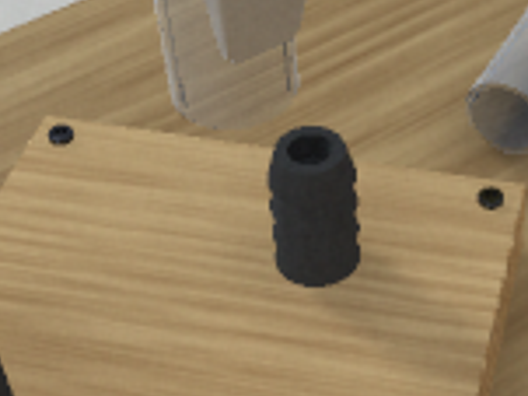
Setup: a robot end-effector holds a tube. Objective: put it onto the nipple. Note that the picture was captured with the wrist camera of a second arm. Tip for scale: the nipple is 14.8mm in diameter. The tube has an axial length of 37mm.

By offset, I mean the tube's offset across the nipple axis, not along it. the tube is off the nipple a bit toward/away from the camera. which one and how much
toward, 16 mm
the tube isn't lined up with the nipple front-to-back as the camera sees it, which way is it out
forward, toward the camera
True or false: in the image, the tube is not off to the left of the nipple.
False
